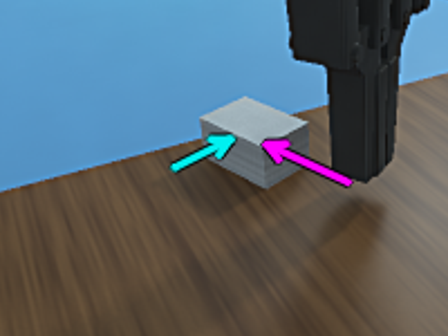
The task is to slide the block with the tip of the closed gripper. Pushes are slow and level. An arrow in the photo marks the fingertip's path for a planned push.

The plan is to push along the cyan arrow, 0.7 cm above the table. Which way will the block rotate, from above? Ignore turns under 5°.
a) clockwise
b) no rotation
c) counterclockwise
a

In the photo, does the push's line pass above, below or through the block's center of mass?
Above it

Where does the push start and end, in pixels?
From (174, 167) to (230, 139)
